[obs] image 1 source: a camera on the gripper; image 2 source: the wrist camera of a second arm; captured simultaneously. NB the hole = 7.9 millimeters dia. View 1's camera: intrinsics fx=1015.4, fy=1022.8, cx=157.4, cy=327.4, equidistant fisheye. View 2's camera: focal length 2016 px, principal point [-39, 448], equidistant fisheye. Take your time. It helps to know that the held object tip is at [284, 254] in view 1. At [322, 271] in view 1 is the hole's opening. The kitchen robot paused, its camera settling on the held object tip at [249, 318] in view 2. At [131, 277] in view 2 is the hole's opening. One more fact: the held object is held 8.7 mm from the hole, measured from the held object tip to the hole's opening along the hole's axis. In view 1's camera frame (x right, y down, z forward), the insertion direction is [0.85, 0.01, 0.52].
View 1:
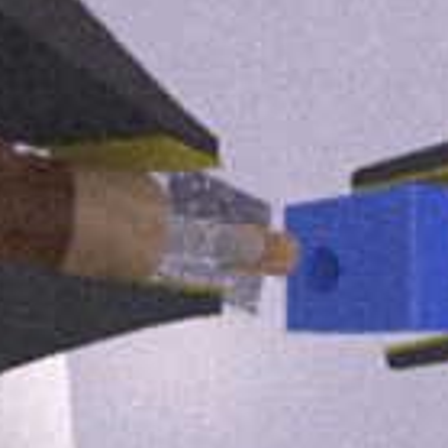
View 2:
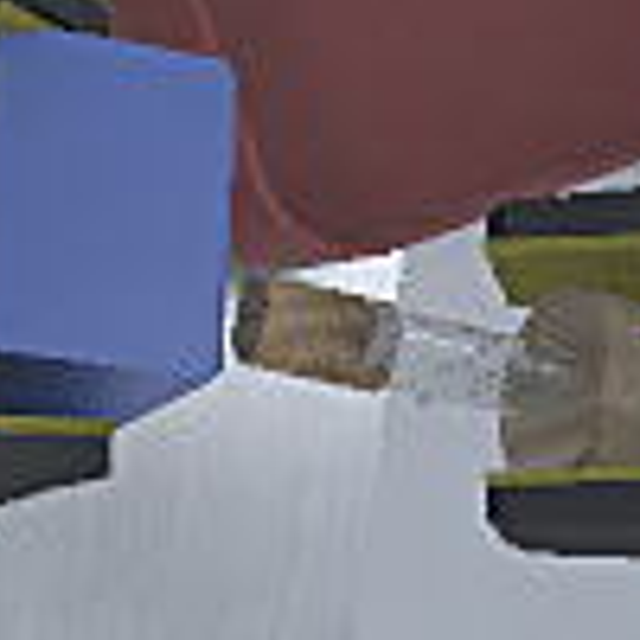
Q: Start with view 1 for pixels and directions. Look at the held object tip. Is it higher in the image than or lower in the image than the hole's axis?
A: Higher

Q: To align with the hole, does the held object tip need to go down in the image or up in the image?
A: Down

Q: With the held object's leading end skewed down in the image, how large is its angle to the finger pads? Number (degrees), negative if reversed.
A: 5.0

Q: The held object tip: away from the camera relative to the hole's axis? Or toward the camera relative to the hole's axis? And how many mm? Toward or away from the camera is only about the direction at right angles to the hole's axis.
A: 1.0 mm toward

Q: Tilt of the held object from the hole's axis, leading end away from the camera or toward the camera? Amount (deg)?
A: 0.6° toward

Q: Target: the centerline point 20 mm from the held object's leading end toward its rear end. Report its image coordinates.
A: [171, 237]

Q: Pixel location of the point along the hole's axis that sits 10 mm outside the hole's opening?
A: [272, 268]

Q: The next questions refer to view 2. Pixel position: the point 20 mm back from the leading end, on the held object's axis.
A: [488, 371]

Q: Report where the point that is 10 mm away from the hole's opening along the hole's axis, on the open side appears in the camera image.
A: [259, 296]

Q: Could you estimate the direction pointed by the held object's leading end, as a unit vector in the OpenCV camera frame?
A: [-0.96, -0.18, -0.23]

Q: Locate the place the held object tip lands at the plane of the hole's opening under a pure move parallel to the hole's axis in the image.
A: [136, 301]

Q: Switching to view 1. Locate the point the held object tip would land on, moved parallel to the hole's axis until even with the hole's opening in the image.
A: [328, 257]
